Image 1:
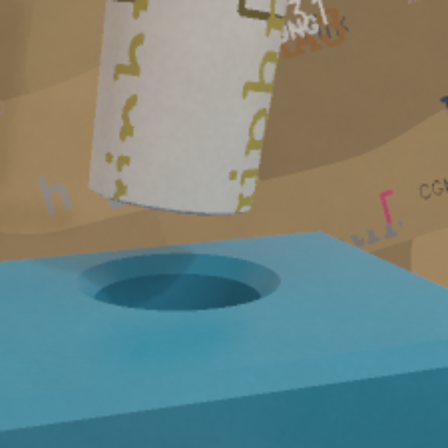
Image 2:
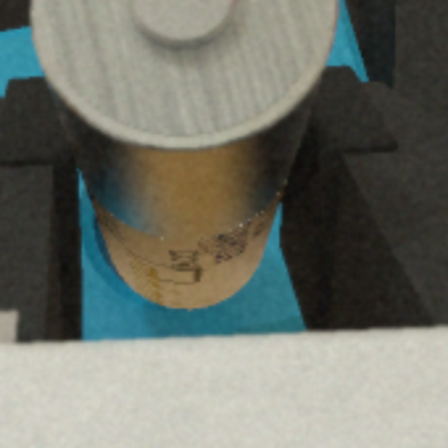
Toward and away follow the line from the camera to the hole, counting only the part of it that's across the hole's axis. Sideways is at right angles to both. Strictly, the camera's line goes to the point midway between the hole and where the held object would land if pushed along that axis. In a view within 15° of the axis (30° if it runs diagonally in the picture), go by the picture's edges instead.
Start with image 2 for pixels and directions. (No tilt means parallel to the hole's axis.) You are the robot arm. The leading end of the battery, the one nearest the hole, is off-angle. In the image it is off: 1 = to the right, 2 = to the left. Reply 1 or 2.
1

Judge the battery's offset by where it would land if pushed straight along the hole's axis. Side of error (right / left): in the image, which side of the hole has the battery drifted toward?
Right

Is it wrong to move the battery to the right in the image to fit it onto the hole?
Yes

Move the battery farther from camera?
Yes

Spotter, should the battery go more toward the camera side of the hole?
No

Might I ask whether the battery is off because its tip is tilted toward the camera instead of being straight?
No

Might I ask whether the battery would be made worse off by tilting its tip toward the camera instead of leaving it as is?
No

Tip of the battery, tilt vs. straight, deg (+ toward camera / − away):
-5°
